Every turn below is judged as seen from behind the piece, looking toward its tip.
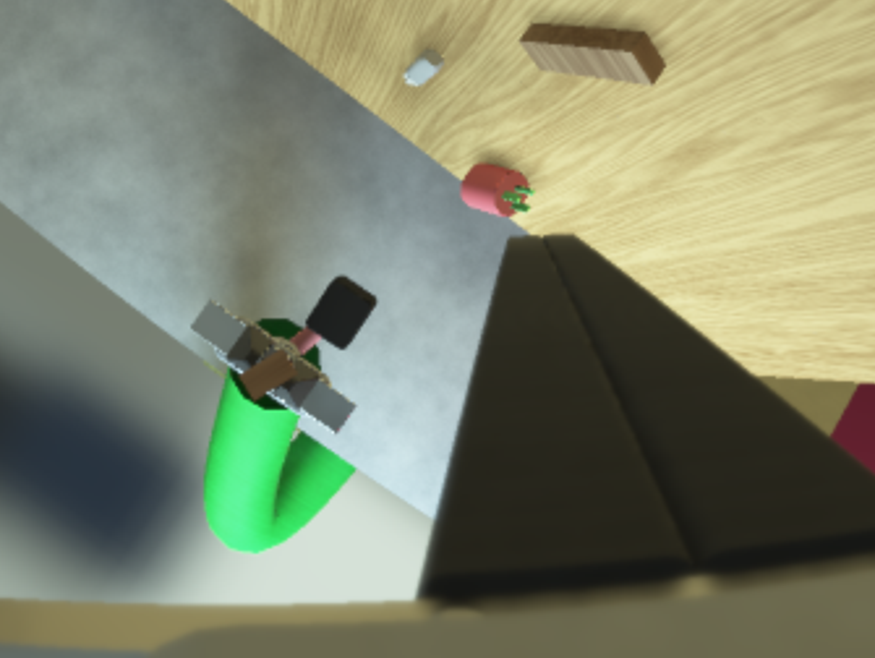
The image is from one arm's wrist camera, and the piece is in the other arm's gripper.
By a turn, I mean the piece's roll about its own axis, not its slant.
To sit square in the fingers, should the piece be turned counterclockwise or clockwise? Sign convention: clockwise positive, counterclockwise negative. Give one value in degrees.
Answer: 23

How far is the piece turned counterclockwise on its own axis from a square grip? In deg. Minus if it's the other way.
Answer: 23
